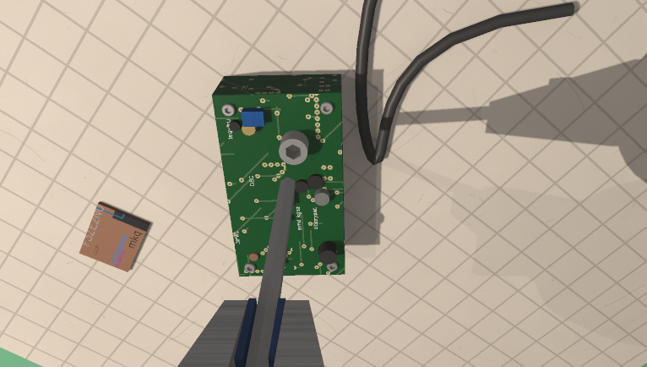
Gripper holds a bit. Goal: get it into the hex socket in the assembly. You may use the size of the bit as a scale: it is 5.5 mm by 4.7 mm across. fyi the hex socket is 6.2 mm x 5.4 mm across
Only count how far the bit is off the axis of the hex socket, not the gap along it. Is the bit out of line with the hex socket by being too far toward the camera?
No
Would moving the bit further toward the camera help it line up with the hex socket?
Yes
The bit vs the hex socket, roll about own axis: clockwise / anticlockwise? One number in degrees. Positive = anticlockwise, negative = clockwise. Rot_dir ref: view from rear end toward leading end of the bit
-1
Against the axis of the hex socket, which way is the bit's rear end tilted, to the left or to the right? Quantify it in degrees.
right, 1°
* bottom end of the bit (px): [288, 183]
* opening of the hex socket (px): [293, 152]
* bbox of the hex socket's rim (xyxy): [285, 144, 300, 159]
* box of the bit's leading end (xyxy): [280, 176, 295, 190]
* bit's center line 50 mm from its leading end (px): [272, 282]
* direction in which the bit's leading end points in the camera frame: [-0.02, -0.49, 0.87]
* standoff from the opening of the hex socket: 19 mm
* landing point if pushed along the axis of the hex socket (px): [292, 157]
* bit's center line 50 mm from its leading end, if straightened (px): [270, 281]
